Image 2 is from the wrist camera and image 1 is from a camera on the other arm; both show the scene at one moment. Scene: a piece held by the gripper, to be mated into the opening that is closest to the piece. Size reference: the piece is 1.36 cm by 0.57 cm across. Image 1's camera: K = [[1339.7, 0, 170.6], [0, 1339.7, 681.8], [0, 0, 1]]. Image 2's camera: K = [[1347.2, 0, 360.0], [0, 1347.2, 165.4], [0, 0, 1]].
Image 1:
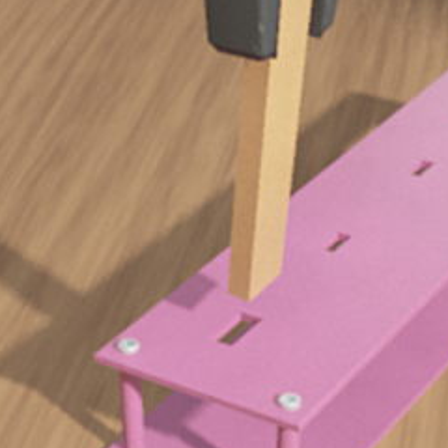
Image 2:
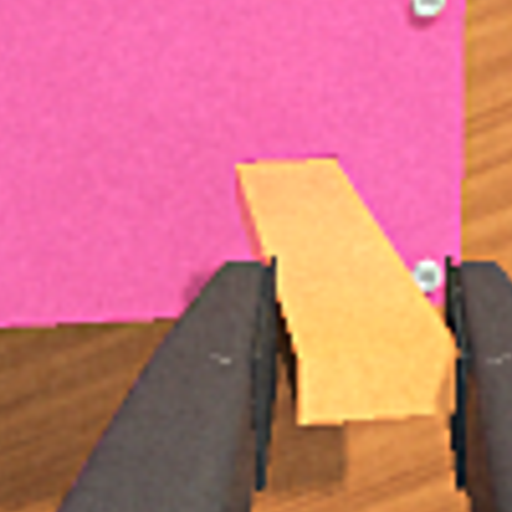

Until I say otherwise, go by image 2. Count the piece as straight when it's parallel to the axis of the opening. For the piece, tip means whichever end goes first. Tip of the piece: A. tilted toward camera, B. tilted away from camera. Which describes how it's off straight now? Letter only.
B

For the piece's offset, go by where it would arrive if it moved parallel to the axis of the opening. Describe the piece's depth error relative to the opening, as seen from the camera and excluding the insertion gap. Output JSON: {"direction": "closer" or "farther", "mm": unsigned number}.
{"direction": "closer", "mm": 4}

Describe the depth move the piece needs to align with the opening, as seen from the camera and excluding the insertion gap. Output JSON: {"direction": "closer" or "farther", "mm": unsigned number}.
{"direction": "farther", "mm": 4}

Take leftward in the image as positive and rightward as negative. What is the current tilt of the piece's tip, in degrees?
4°

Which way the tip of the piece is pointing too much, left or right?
It points too much to the left.

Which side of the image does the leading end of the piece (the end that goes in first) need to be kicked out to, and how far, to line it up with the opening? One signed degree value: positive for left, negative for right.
-4°
